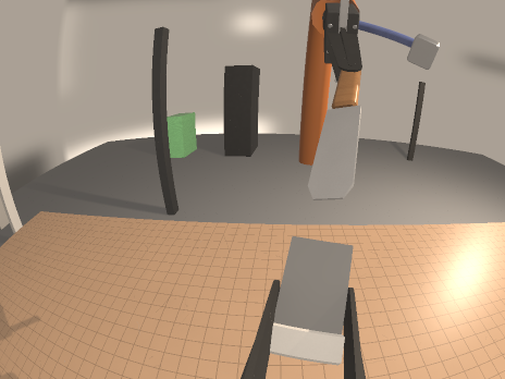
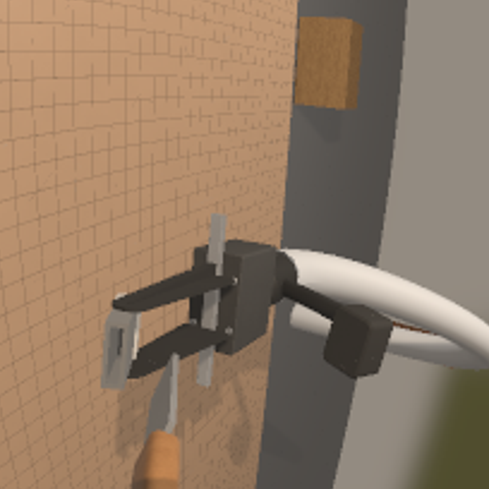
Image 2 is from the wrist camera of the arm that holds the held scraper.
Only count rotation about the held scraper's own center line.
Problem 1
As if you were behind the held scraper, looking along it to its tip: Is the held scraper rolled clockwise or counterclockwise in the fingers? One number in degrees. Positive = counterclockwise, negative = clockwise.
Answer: -19

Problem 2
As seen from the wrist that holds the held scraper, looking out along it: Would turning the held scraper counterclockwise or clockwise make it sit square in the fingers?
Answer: Counterclockwise

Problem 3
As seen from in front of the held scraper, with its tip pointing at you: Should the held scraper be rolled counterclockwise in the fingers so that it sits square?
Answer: No

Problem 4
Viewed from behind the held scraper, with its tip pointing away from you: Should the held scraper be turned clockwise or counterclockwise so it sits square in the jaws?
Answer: Counterclockwise
